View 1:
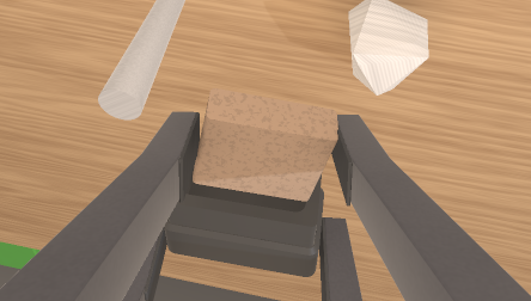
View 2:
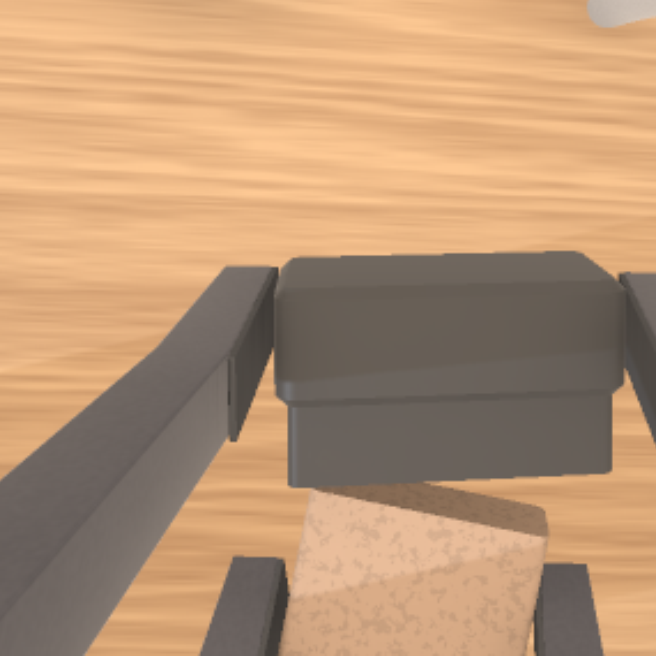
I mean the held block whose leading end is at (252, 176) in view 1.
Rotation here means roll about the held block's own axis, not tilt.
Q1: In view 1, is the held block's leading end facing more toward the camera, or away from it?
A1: away
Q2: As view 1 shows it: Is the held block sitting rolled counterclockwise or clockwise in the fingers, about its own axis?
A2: clockwise
